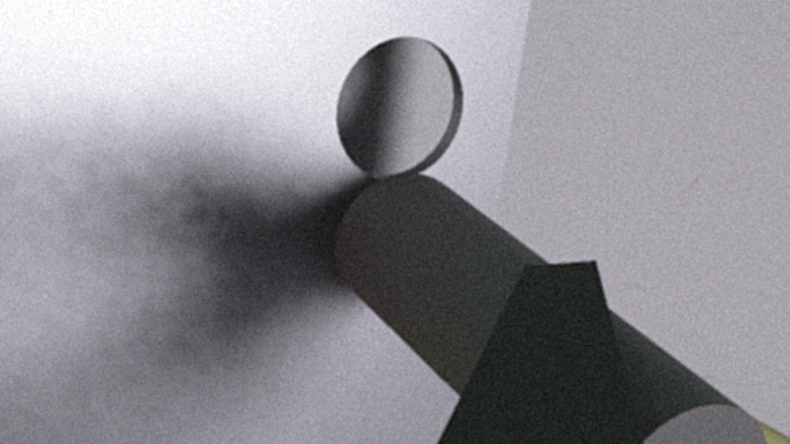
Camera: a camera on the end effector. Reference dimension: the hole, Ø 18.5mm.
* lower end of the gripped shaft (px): (401, 240)
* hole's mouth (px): (401, 109)
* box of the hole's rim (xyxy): [336, 36, 463, 179]
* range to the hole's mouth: 19.1 cm
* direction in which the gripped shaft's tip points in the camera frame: [-0.52, -0.41, 0.75]
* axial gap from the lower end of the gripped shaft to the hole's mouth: 3.2 mm
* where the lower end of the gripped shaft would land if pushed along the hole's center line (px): (389, 232)
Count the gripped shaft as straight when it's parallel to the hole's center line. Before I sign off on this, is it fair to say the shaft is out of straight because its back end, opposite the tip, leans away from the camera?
No
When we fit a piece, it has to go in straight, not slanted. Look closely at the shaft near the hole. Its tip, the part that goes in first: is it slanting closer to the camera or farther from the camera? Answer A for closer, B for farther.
B
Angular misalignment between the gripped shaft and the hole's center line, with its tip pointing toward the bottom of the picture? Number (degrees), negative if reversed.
-5
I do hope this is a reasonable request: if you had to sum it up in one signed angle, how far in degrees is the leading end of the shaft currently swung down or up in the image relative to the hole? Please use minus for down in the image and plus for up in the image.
+5°
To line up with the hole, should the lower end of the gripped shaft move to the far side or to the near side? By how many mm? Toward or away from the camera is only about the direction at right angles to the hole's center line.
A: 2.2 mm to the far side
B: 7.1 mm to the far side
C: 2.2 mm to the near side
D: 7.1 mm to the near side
D
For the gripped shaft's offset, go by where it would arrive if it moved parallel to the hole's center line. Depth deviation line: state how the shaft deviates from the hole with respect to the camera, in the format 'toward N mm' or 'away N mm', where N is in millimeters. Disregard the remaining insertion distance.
away 7.1 mm
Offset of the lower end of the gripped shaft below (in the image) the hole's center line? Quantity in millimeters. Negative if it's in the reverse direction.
14.7
